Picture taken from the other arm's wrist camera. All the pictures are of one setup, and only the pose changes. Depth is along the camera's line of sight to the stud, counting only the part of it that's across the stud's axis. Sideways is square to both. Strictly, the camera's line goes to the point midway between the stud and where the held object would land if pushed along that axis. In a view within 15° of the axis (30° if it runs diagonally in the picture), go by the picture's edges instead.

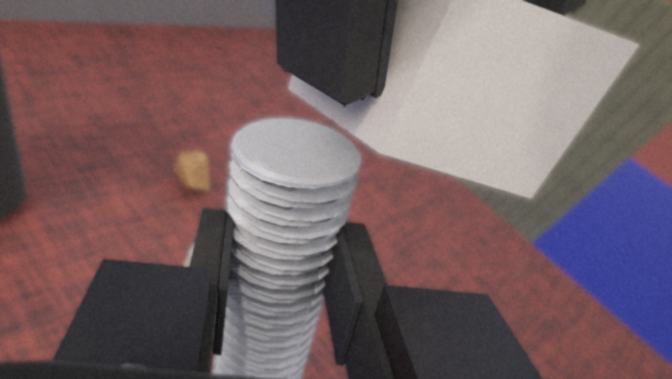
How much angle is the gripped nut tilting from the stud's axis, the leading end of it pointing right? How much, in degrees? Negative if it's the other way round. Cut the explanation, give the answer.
-9

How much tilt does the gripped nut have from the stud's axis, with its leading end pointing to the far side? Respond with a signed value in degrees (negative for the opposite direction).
-10

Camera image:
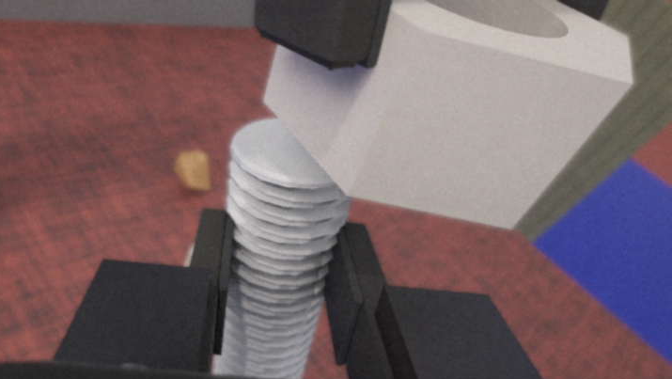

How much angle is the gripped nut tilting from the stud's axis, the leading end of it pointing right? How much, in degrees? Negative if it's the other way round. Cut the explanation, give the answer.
-8

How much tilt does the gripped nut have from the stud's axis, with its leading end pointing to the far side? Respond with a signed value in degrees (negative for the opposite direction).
3

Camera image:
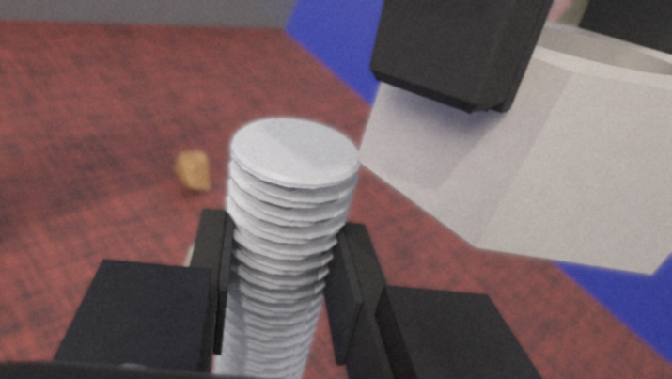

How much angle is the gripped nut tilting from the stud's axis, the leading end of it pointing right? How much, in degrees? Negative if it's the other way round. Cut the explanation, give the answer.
-2

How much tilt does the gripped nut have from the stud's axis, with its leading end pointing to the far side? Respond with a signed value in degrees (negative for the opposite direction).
-5

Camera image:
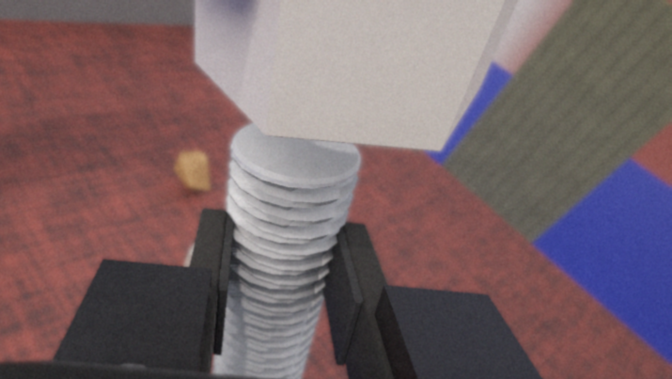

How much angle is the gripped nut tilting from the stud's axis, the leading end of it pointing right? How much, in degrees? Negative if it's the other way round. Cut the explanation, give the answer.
0

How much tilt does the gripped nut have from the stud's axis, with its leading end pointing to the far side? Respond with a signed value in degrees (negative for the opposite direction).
4

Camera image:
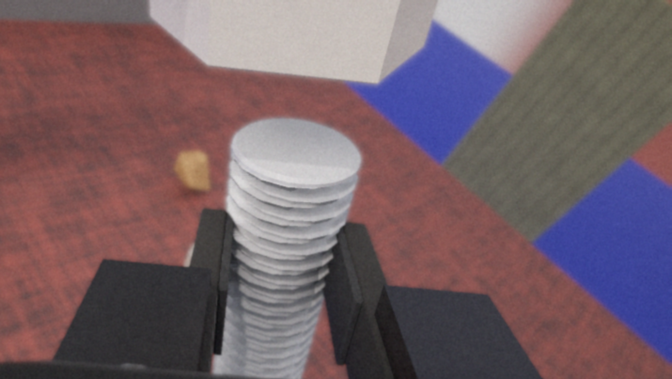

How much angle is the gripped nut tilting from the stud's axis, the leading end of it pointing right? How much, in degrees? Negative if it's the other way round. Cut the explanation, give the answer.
0

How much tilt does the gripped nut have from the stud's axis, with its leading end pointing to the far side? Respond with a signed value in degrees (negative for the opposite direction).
0

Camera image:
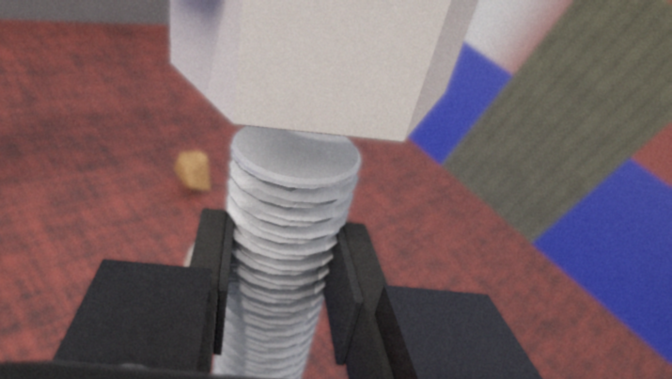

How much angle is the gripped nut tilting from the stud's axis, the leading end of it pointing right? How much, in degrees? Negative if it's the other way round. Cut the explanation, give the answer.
0

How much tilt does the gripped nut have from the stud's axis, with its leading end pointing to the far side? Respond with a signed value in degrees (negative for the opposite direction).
0

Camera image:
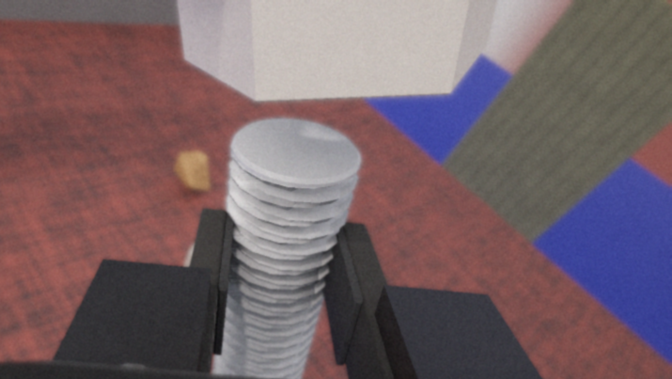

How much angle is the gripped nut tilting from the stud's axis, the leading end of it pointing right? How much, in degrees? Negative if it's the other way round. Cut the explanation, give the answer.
9

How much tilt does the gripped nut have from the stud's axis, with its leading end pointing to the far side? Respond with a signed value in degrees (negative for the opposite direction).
-2

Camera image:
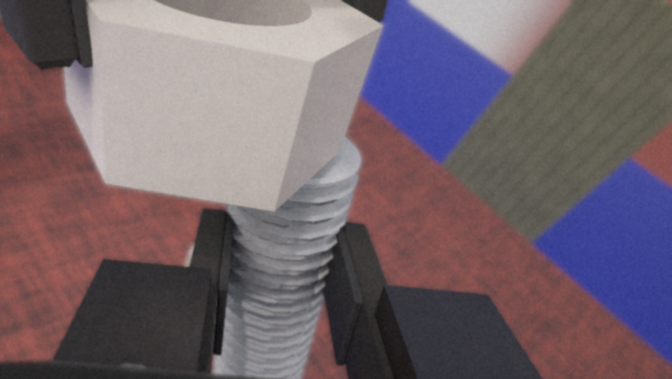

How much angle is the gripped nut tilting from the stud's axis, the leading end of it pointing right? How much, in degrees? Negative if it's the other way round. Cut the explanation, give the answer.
-5

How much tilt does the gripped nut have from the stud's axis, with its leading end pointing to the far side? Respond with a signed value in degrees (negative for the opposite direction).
2
